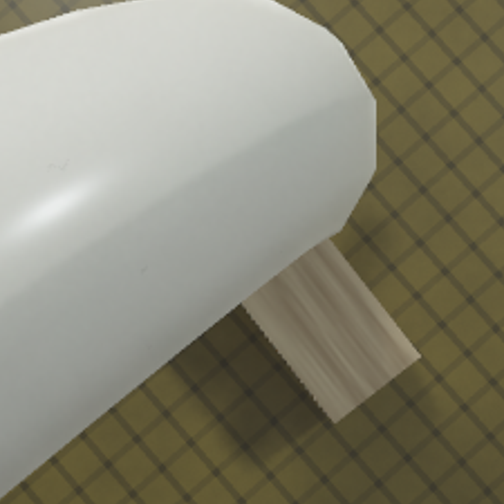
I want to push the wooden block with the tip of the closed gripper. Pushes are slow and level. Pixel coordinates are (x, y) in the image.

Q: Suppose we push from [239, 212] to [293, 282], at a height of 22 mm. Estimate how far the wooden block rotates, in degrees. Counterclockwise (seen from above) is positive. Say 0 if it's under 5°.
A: 0
